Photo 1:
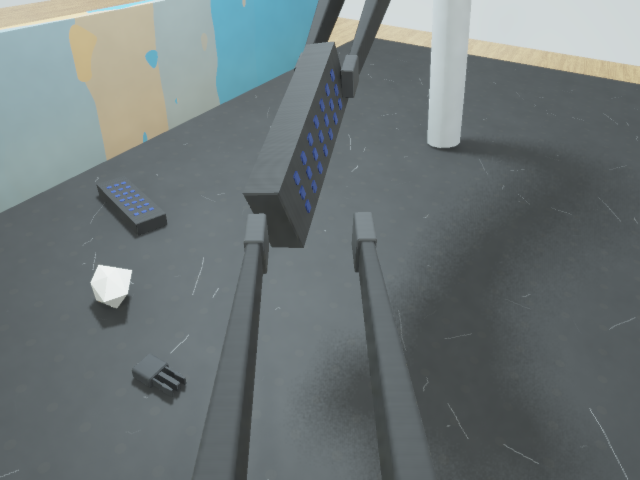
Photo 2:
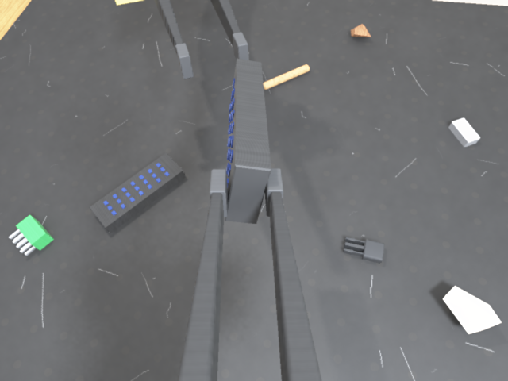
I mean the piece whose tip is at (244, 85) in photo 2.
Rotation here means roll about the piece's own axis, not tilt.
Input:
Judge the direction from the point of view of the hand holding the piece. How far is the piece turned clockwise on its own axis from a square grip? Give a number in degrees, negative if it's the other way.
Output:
+10
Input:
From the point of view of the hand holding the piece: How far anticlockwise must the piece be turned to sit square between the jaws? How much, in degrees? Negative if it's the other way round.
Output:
+10
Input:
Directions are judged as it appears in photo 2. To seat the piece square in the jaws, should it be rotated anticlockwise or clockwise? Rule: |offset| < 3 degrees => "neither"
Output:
anticlockwise
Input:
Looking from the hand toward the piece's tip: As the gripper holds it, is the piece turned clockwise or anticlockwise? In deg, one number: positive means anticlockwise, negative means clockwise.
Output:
-10
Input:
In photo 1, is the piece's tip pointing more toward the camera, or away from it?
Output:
toward
